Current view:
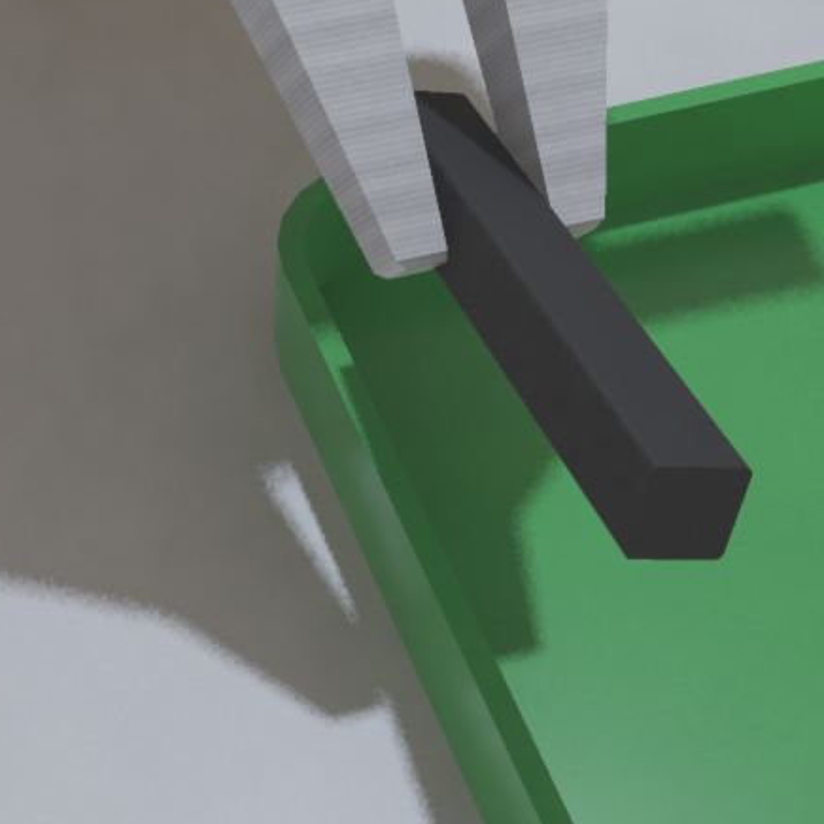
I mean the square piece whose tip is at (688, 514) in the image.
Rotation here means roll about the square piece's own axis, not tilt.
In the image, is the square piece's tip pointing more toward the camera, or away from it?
toward
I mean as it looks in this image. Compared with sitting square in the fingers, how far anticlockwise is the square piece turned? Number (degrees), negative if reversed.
-16.0
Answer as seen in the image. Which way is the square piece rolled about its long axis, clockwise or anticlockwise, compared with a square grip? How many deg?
clockwise, 16.0 deg
